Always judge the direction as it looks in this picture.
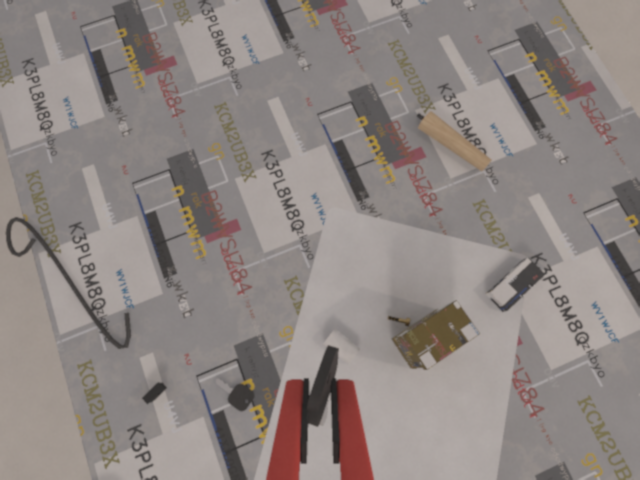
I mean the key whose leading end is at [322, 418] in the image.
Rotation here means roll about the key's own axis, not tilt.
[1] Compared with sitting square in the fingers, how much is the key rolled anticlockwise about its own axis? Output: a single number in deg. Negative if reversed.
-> -18
